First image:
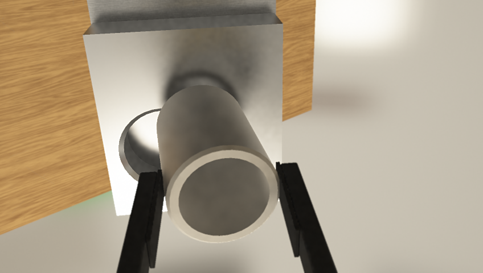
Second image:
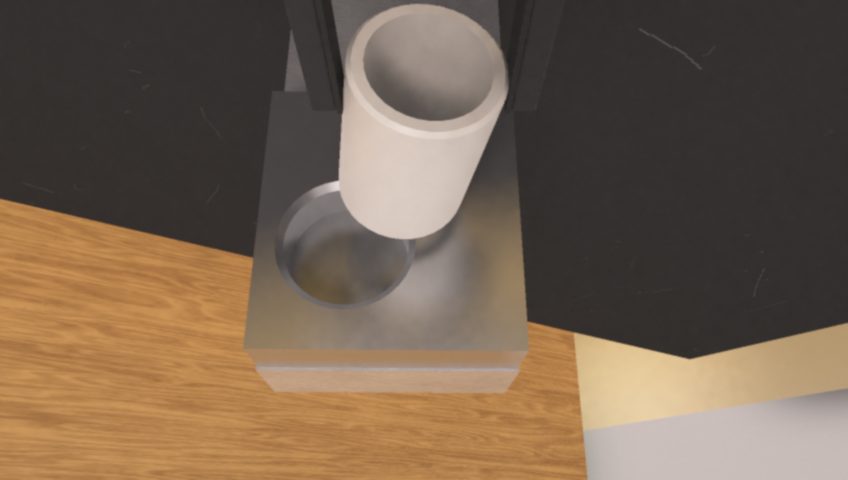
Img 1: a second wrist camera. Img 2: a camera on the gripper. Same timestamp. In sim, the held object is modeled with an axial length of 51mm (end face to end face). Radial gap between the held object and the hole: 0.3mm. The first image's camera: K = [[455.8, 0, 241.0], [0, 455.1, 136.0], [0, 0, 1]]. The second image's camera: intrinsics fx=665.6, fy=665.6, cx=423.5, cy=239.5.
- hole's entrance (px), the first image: (166, 151)
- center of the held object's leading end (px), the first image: (201, 126)
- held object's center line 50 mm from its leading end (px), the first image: (224, 196)
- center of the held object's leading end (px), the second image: (401, 181)
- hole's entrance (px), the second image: (345, 242)
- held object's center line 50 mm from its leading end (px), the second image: (428, 68)
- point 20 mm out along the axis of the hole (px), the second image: (339, 210)
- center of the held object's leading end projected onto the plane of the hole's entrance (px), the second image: (401, 197)
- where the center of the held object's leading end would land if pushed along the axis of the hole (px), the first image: (200, 117)

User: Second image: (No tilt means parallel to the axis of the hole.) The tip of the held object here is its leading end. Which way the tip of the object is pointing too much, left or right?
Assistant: It points too much to the left.

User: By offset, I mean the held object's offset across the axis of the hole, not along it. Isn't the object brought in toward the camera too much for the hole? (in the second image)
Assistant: No

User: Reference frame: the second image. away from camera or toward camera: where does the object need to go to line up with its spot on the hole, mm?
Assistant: toward camera, 13 mm
